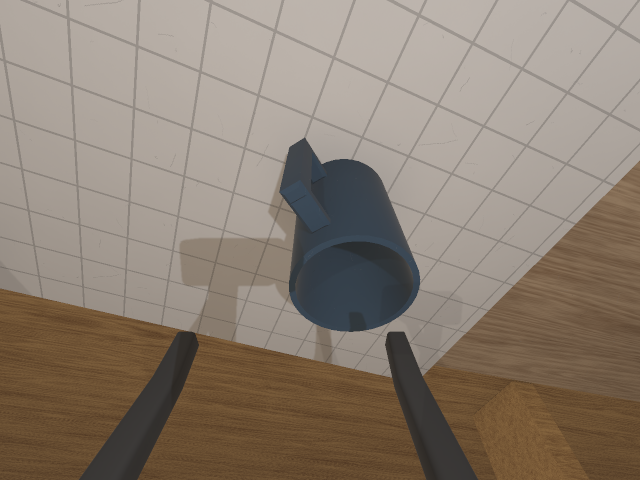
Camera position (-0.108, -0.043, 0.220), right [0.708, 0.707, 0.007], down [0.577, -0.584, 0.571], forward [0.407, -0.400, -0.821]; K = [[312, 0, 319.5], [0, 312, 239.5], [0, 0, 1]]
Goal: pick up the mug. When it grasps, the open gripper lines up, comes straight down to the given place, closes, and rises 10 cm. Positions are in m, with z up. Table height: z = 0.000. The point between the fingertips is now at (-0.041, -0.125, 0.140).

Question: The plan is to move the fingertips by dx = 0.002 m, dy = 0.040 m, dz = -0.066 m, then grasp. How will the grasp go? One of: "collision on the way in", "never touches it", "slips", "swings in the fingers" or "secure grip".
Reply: secure grip

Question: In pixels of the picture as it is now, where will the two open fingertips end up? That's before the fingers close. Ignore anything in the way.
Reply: (281, 202) and (425, 203)

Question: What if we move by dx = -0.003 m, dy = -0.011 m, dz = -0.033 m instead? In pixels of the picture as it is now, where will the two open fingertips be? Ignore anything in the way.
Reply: (201, 291) and (353, 291)

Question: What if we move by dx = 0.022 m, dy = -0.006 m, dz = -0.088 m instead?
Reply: (263, 249) and (376, 249)
